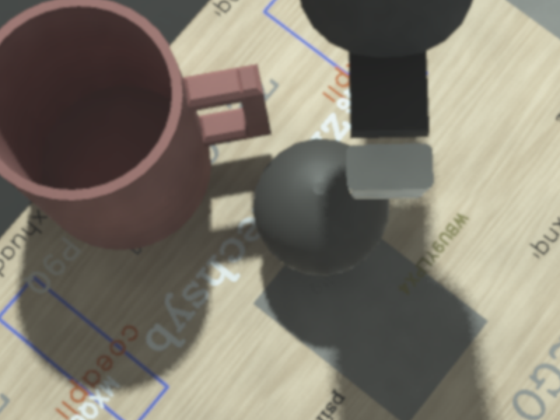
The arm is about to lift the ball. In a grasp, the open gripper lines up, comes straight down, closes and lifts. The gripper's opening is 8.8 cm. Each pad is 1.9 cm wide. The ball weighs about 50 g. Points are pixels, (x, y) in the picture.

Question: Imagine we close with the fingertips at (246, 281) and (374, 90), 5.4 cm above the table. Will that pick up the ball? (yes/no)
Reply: no
